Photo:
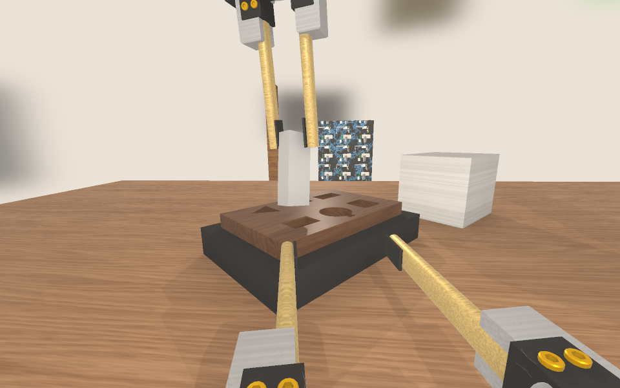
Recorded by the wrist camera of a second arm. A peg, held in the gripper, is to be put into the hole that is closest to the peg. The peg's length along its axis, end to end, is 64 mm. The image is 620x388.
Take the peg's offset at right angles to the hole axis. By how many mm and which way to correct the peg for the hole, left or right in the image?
6.2 mm right

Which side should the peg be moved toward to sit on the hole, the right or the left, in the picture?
right

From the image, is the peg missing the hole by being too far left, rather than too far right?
Yes

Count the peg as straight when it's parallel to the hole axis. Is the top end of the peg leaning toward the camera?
No

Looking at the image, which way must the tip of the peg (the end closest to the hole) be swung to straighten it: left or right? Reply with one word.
right

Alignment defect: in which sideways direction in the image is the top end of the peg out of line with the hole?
Right

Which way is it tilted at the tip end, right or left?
left
